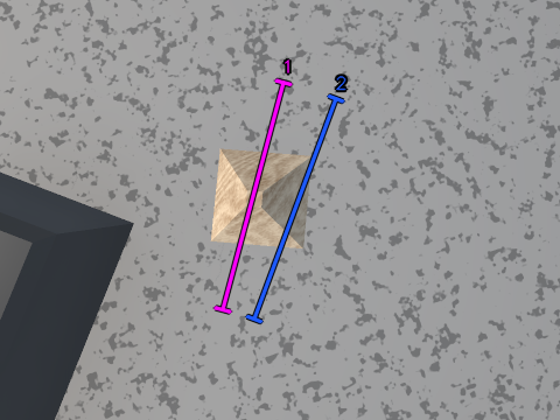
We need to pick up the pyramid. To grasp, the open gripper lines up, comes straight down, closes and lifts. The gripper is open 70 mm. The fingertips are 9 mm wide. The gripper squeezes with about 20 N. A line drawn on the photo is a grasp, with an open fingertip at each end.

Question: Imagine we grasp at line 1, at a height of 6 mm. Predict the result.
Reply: It slips out of the fingers as they lift.
